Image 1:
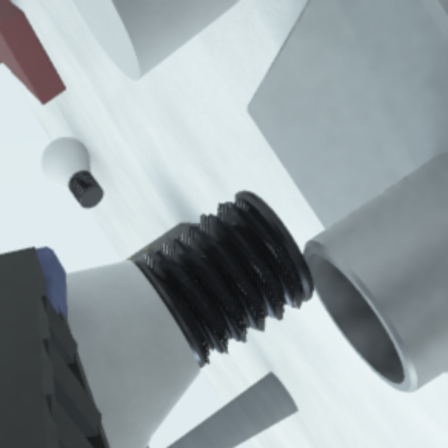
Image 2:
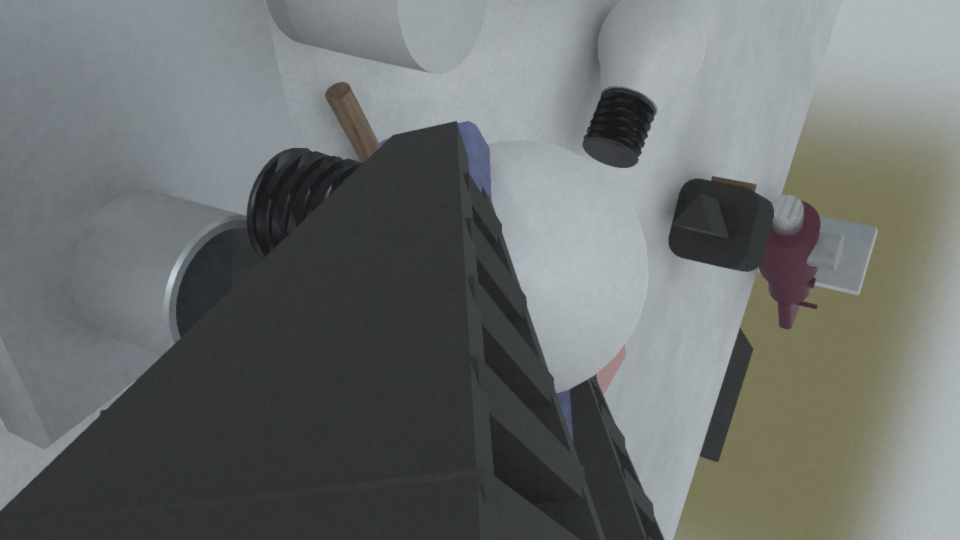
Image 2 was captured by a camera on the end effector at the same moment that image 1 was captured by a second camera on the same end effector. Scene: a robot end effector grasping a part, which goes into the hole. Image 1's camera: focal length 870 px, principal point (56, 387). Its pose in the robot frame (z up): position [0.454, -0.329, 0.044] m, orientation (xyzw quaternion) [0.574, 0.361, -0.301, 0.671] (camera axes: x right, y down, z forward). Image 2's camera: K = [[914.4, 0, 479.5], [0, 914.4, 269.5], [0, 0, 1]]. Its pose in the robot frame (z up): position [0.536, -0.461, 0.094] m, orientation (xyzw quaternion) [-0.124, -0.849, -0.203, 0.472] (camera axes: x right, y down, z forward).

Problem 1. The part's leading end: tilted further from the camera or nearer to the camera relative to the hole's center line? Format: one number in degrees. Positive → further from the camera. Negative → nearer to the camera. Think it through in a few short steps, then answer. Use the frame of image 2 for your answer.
If it were straight, the part would be seen about 49° from end-on
It's seen about 51° from end-on
Its back end leans 51 - 49 = 2° further from the camera, so its leading end points nearer to the camera
Answer: -2

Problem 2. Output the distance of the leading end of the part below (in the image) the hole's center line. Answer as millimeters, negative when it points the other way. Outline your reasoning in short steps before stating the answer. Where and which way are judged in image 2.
Leading end at (285, 206), hole at (230, 295)
Gap along the axis ≈ 0.8 mm
Pushed straight in, it lands at (280, 204)
Its miss has a component of 101.2 px toward the top of the picture
Scale that way ≈ 8.95 px/mm
Offset = 101.2 / 8.95 = 11.3 mm
Answer: -11.3

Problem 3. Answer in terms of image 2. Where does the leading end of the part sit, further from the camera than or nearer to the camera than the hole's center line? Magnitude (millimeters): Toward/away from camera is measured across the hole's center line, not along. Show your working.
Image 2: leading end at (285, 206), hole at (230, 295)
Image 1: leading end at (278, 243), hole at (354, 319)
Let g be the gap along the axis, d the offset away from image 2's camera, and s the offset downward in image 2
s ≈ -11.3 mm
In image 2 it looks 2.4 mm out along the axis: 0.74 g + 0.67 d + 0.05 s = 2.4
In image 1 it looks 1.9 mm out along the axis: 0.97 g - 0.18 d - 0.15 s = 1.9
Solving: g = 0.9 mm, d = 3.5 mm
Answer: further, 3.5 mm
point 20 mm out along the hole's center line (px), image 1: (181, 431)
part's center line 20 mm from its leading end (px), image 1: (115, 347)
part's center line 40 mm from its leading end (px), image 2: (613, 295)
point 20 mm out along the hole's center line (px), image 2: (375, 343)
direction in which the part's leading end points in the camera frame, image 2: [-0.86, -0.24, 0.44]
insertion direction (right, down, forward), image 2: [-0.85, -0.23, 0.47]
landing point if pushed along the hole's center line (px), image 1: (284, 239)

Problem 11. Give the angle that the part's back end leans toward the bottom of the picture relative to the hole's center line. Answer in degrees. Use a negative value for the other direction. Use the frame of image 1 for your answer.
-1
